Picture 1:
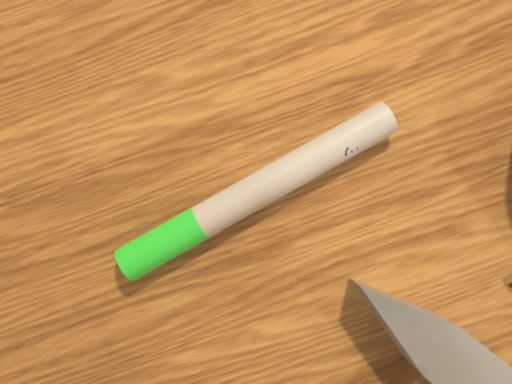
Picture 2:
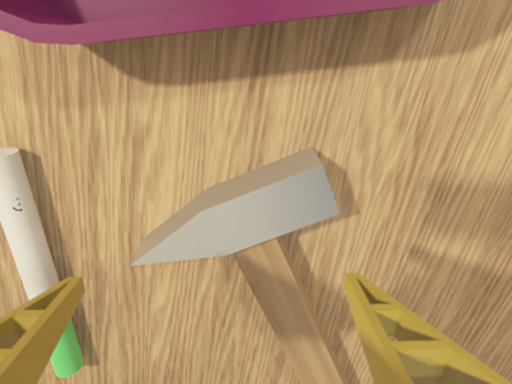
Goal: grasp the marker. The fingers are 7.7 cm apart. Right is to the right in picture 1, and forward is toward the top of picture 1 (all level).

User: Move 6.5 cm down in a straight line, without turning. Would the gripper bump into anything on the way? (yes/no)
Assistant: yes
